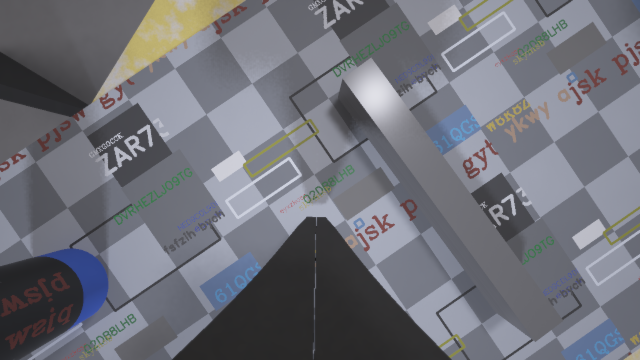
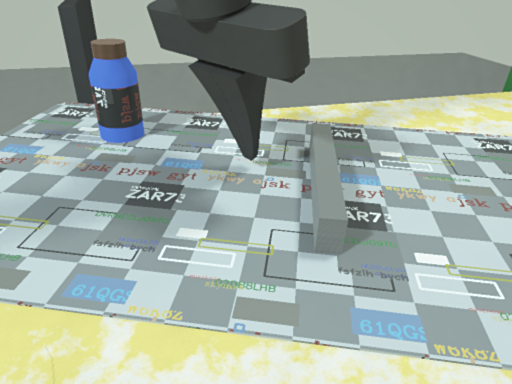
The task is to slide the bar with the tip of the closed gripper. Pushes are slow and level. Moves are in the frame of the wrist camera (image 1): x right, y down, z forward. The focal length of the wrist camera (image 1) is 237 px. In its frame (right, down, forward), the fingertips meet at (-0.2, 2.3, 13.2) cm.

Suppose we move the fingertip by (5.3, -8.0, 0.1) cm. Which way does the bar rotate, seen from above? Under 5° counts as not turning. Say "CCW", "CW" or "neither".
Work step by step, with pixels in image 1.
The push goes from (316, 221) to (410, 77).
In image 1, it goes mostly up.
The center of mass is at (439, 198).
The push's line passes left of the center of mass.
Pushing up, left of the center of mass, turns it clockwise.
Answer: CW
